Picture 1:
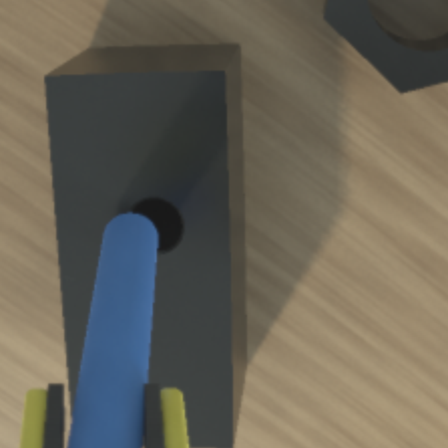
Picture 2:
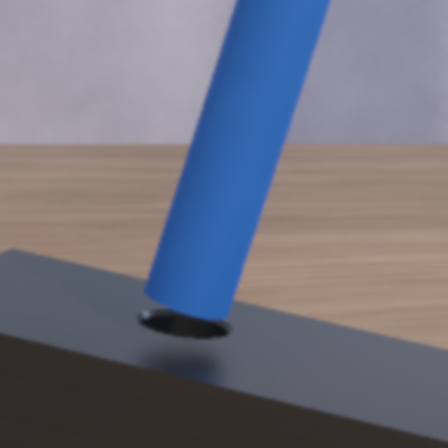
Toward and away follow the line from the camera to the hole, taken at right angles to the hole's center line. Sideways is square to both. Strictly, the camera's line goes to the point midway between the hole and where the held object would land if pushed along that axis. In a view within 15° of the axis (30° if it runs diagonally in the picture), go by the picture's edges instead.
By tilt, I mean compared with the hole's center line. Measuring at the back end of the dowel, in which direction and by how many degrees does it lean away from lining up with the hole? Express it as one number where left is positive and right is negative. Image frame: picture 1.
-9.0°
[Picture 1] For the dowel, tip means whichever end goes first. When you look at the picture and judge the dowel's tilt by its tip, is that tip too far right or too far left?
The tip is too far left.
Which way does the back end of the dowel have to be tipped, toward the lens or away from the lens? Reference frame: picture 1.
Toward the lens
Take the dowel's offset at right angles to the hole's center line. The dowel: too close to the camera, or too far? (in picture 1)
Too far
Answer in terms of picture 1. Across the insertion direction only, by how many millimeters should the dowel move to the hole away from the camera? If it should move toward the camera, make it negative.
-3 mm
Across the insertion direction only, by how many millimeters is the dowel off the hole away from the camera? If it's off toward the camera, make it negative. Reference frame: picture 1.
+3 mm
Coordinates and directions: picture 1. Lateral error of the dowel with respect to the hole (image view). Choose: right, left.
Left
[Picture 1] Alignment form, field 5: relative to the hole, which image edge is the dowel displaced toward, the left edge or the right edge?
Left edge
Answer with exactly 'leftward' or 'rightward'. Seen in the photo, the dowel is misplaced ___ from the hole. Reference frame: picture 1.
leftward
